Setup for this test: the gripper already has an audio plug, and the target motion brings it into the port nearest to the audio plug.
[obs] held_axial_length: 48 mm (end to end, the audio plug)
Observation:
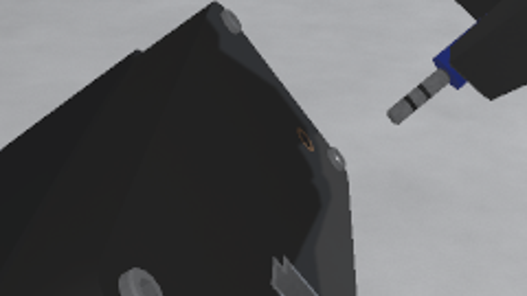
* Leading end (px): [391, 119]
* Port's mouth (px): [305, 139]
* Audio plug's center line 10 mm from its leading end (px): [430, 86]
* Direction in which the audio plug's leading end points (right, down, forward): [-0.78, 0.62, -0.12]
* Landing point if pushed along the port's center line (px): [314, 168]
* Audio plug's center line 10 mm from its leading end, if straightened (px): [434, 90]

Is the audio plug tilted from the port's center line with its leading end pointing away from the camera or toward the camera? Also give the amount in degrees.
Can't tell exactly from this view: probably between 36 degrees toward and 6 degrees toward. I'd look again from closer, or from another side.

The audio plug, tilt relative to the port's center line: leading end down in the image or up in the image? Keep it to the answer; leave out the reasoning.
Down

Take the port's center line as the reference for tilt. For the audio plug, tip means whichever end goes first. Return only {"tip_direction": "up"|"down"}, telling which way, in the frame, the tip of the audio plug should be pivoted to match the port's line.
{"tip_direction": "up"}

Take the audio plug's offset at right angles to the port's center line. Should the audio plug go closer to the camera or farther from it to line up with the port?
Farther

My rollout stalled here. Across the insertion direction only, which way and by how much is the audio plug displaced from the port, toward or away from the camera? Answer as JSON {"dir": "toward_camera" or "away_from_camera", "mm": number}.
{"dir": "toward_camera", "mm": 6}
